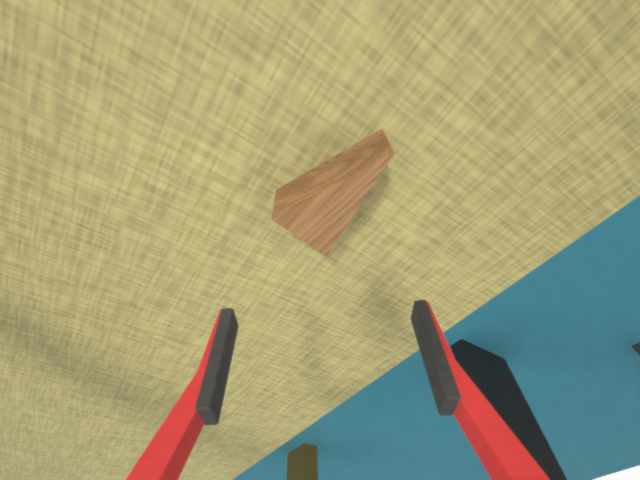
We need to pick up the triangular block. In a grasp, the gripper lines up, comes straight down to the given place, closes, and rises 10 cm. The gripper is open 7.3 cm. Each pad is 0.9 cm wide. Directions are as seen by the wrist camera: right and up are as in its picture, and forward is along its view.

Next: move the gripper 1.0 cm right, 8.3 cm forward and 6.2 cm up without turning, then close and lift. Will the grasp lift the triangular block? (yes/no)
no
